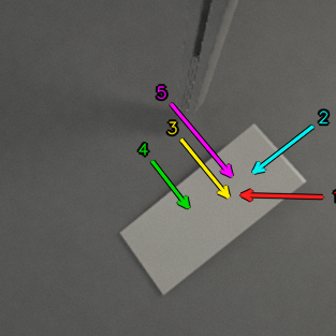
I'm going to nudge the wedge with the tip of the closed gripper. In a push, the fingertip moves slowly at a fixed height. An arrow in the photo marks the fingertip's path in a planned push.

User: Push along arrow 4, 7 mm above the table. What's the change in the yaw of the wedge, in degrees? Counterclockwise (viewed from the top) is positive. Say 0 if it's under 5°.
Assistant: 20
